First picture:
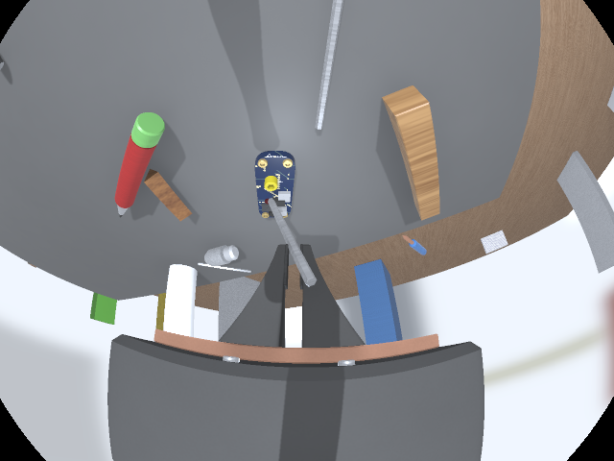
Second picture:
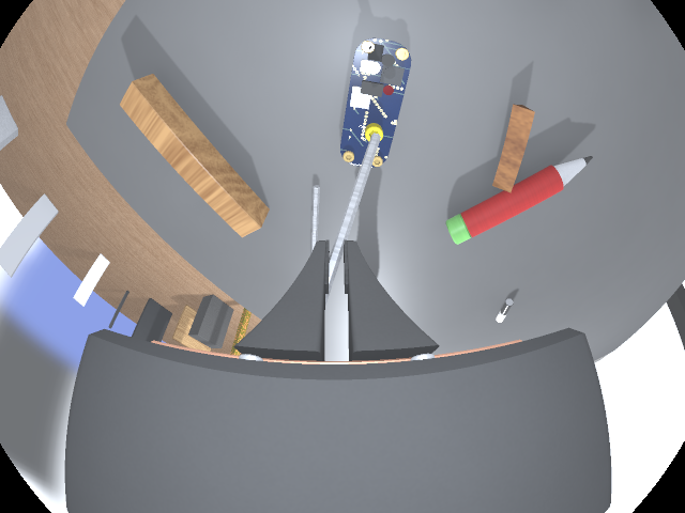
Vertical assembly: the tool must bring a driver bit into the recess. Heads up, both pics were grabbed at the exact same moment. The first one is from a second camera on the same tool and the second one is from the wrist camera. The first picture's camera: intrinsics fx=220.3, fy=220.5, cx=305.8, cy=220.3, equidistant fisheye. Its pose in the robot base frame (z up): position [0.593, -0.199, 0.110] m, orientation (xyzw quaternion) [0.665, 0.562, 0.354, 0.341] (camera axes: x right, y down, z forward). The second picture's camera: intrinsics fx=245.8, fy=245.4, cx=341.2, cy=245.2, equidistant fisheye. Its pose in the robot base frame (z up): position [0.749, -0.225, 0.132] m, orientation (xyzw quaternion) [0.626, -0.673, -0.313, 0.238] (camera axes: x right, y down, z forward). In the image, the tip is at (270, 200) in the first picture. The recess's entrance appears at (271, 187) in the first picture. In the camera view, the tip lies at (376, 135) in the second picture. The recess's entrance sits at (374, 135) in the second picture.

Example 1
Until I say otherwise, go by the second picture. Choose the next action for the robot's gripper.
Swing the driver bit's tail end 20 degrees to the right and 28 degrees nearer to the camera, pivoting on its tip. Turn it 7 degrees clockwise, as seen from its tail end. Shift the driver bit 1 mm to the left and 3 mm further from the camera. Then slide it straight in.
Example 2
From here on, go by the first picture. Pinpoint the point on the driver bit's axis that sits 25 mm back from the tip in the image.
(278, 216)
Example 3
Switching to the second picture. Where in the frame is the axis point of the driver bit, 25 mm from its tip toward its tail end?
(361, 179)
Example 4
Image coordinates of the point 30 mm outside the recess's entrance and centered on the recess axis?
(377, 160)
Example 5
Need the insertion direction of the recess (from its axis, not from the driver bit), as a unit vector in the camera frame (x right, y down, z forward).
[0.07, -0.72, 0.69]
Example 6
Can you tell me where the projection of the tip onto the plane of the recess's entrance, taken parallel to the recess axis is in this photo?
(375, 129)
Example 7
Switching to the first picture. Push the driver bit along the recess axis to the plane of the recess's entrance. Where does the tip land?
(271, 190)
